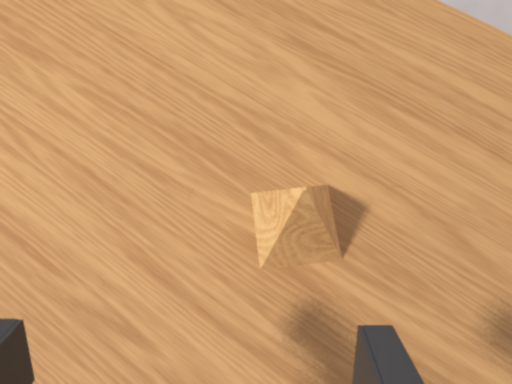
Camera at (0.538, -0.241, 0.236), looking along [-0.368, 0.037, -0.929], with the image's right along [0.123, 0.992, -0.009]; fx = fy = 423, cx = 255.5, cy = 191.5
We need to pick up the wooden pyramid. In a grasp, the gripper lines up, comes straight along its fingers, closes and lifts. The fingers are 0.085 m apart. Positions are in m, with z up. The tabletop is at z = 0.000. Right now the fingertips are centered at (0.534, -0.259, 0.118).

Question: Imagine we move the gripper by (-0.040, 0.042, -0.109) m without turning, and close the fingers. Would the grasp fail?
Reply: Yes

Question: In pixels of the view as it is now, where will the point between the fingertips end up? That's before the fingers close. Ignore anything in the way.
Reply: (294, 267)
